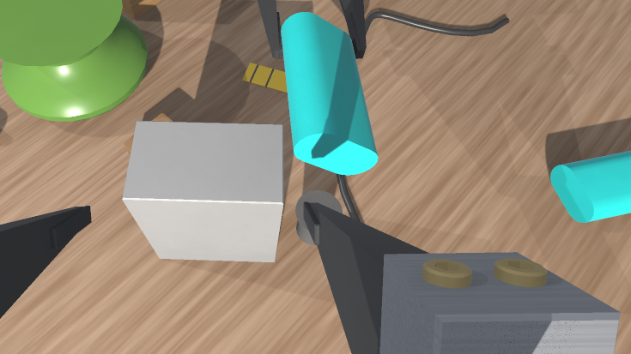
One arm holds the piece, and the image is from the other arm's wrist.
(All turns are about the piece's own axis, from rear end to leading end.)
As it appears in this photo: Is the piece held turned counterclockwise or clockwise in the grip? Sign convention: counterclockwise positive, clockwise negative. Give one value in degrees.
-32
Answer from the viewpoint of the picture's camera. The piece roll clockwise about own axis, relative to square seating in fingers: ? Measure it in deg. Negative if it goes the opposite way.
+32
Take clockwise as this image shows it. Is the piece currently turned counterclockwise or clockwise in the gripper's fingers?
clockwise
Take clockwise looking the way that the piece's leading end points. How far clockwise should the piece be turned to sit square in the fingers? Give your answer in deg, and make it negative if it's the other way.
+32
